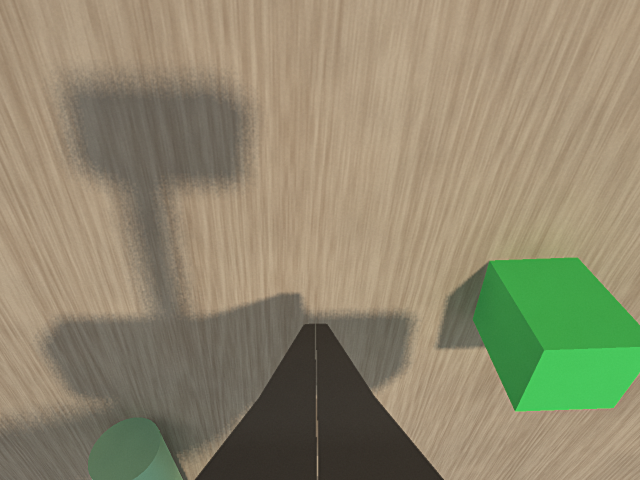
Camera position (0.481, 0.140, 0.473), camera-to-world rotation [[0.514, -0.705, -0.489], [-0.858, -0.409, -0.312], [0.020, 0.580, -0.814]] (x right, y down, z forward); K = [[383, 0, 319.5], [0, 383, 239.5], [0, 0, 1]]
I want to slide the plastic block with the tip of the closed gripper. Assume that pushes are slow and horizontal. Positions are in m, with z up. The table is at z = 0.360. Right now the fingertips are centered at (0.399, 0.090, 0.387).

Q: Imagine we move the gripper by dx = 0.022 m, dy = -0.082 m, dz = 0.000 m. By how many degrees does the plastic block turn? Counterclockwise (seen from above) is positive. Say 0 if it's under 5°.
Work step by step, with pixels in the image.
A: The push goes from (315, 327) to (536, 367).
In the image, it goes mostly right.
The center of mass is at (548, 330). Projected to the push's height, it's at (556, 343).
The push's line passes below the center of mass.
Pushing right, below the center of mass, turns it counterclockwise.
Answer: 38
